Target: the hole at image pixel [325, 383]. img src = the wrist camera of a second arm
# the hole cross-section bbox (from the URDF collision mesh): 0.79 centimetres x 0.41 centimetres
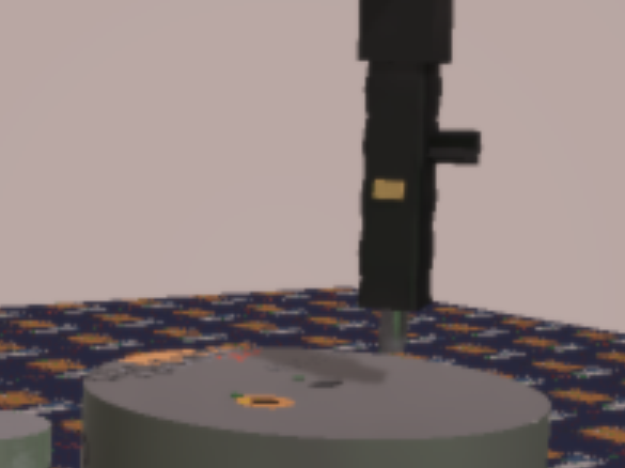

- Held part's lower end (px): (392, 351)
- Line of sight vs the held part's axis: 78.7°
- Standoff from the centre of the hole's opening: 6 mm
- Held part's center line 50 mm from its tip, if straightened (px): (411, 43)
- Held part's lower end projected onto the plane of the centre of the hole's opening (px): (390, 385)
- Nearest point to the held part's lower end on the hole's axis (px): (327, 349)
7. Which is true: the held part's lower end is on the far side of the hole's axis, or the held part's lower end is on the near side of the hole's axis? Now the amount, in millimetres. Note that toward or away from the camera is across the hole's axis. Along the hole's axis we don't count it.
Unclear from this view: somewhere between 2 mm to the near side and 10 mm to the far side. A closer look or another angle would help.
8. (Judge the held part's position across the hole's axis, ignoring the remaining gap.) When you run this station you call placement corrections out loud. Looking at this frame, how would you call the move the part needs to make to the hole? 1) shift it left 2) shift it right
1
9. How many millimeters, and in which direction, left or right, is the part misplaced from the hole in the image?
11 mm, right
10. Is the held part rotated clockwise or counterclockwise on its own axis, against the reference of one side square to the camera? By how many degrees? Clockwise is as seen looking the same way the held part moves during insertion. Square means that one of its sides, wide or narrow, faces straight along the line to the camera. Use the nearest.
Unclear from this view: probably between 25.0° clockwise and 8.0° counterclockwise. A closer look or another angle would help.
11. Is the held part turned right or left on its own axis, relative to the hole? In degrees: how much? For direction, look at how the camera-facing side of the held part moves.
Unclear from this view: probably between 13.0° left and 20.0° right. A closer look or another angle would help.
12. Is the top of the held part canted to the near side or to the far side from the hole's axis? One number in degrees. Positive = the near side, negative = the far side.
+2.2
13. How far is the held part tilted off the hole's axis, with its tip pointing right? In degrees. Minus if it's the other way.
+1.0
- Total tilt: 2.4°
